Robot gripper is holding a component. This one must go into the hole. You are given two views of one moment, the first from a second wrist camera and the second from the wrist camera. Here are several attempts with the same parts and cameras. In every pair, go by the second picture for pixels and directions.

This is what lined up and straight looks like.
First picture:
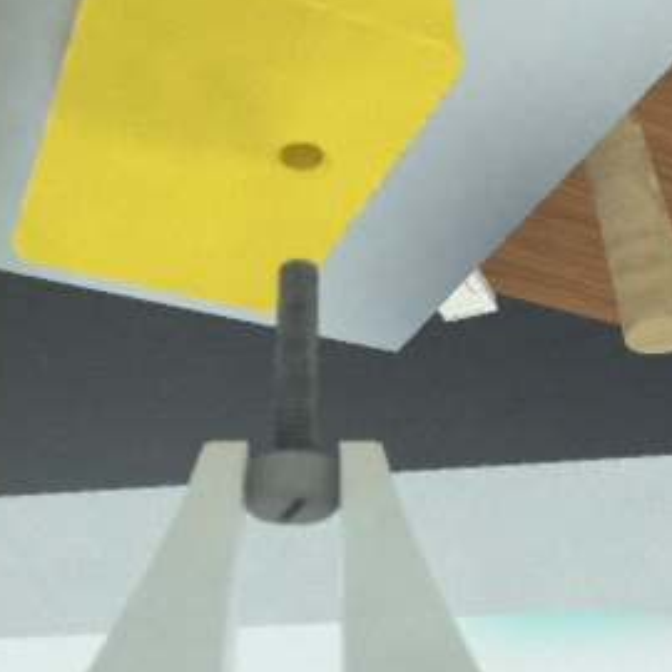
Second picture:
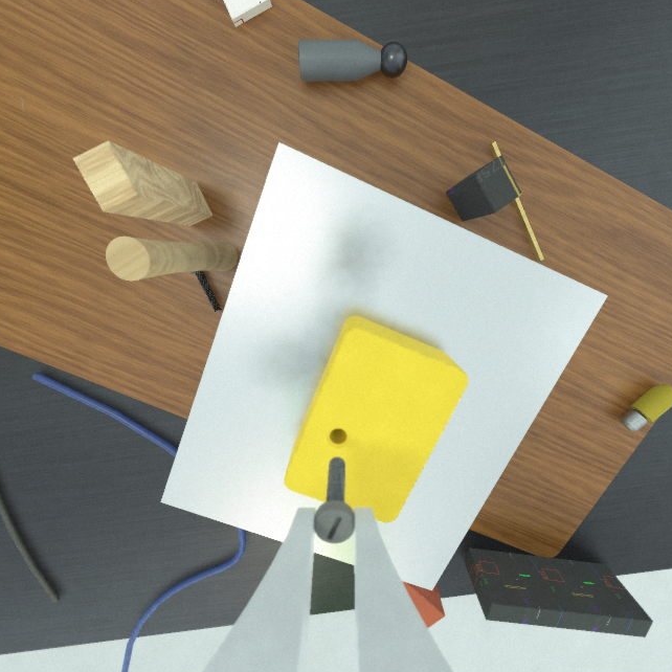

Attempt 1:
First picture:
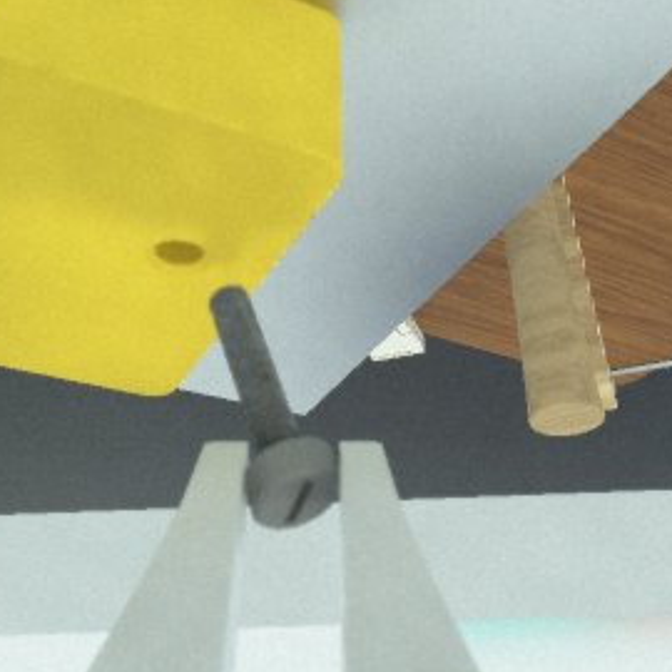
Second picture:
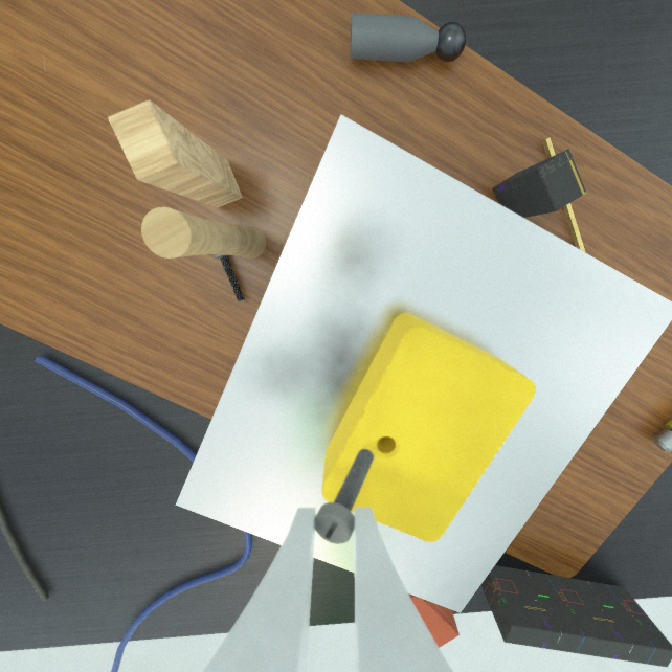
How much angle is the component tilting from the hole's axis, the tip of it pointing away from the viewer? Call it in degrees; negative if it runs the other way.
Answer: -7
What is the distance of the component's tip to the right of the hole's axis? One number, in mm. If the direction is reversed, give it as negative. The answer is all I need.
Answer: -7.7
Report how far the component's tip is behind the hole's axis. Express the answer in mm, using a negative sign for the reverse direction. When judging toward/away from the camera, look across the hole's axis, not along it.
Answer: -1.6
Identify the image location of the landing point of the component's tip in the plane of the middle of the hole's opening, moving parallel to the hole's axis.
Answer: (365, 446)
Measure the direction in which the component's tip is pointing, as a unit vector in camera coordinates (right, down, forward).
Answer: [0.32, -0.42, 0.85]
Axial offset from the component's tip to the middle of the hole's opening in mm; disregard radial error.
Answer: 6.6 mm

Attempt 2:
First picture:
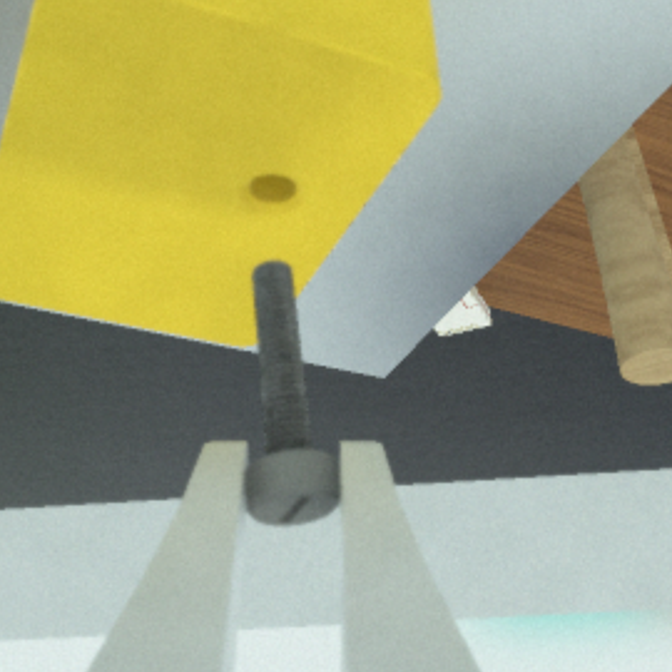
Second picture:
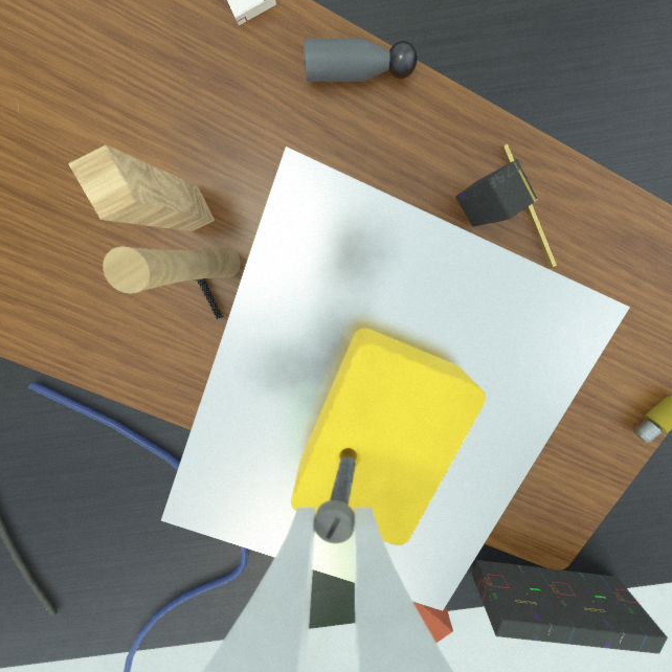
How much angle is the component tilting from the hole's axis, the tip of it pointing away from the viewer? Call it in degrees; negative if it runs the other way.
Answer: 0
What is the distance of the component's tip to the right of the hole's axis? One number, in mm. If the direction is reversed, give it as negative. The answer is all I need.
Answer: -0.2
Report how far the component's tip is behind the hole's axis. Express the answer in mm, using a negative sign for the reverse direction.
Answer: -3.9
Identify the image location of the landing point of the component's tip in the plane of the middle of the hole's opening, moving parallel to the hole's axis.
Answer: (347, 448)
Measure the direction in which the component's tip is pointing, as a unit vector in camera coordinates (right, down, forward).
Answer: [0.10, -0.28, 0.95]
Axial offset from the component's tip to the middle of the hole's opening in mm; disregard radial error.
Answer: 10.7 mm

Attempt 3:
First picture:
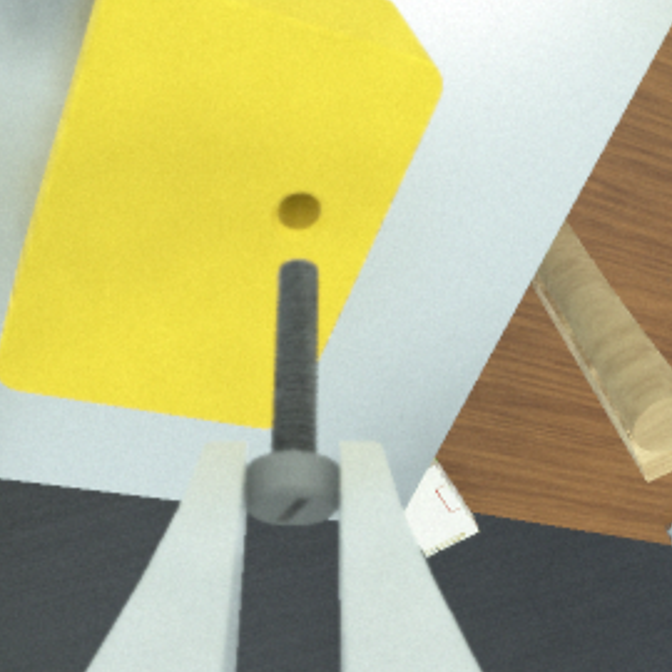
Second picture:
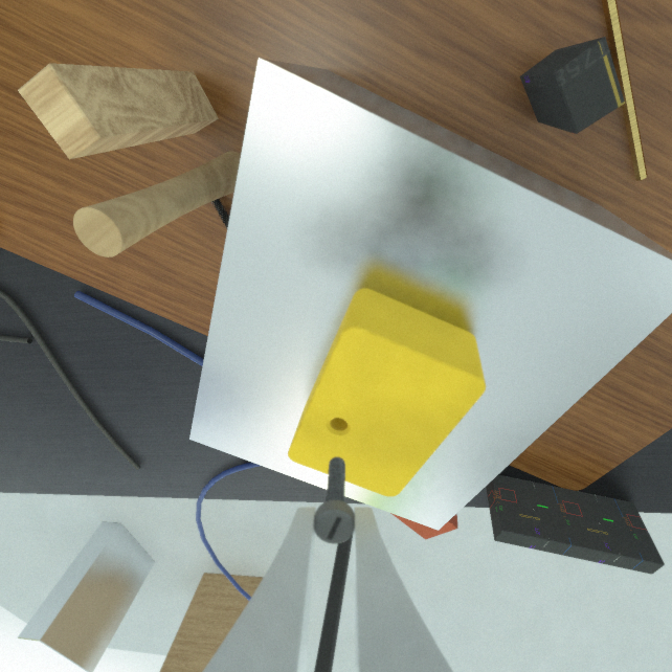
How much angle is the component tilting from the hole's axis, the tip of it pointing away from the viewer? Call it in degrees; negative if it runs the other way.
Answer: 21
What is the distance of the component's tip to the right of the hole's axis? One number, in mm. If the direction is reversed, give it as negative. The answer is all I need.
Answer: 2.8
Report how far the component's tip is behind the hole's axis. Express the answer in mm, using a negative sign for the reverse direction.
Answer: 1.4
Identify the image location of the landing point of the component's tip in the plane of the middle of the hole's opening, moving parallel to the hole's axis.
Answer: (344, 430)
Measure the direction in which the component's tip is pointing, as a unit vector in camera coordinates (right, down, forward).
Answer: [-0.02, -0.28, 0.96]
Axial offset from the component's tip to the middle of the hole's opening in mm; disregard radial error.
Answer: 16.5 mm
